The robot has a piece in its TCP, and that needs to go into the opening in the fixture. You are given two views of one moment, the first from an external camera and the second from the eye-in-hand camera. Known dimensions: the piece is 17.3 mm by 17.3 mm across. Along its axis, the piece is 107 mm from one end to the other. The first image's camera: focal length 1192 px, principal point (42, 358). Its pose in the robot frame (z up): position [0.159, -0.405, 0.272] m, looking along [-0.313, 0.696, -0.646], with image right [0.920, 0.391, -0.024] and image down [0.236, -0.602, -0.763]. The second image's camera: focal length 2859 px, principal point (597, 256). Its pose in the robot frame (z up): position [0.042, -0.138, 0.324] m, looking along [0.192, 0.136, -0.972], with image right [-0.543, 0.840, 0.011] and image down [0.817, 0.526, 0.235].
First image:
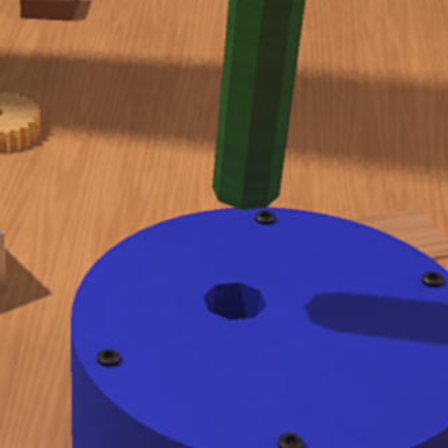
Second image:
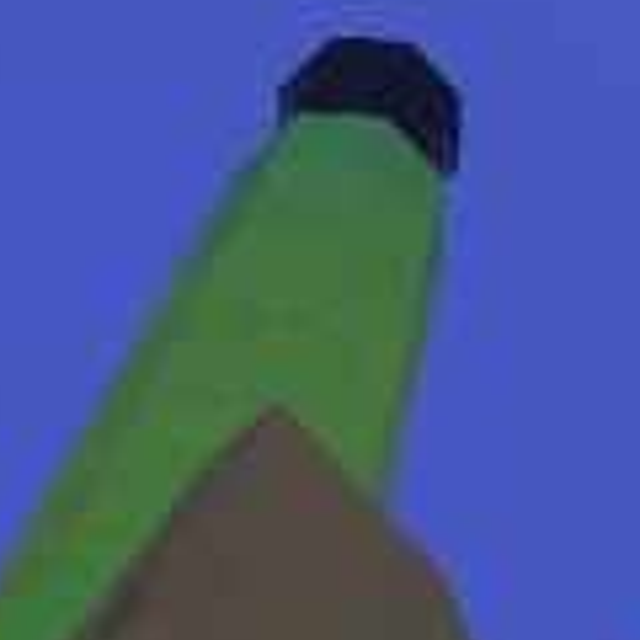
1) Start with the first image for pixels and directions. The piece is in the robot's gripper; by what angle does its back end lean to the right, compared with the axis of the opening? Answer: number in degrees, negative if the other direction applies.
0
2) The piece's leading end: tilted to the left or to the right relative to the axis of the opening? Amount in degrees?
0 degrees
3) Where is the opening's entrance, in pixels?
(234, 300)
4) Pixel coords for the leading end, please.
(245, 191)
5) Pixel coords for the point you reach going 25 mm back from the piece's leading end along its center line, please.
(254, 110)
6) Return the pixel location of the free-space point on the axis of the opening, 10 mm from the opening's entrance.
(237, 273)
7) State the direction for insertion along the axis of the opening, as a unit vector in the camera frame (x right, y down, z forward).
[0.02, 0.76, 0.65]
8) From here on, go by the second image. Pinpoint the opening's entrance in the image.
(368, 129)
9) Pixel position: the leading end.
(339, 217)
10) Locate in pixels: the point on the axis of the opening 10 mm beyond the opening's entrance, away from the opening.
(361, 150)
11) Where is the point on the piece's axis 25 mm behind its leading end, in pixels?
(309, 293)
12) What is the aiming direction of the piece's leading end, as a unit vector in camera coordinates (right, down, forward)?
[0.00, -0.24, 0.97]
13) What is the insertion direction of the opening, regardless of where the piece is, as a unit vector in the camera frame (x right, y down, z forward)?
[-0.01, -0.24, 0.97]
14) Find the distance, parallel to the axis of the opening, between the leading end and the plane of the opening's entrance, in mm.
37.9 mm
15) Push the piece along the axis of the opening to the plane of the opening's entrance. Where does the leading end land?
(369, 129)
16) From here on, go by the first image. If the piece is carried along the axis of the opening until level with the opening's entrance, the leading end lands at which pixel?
(234, 300)
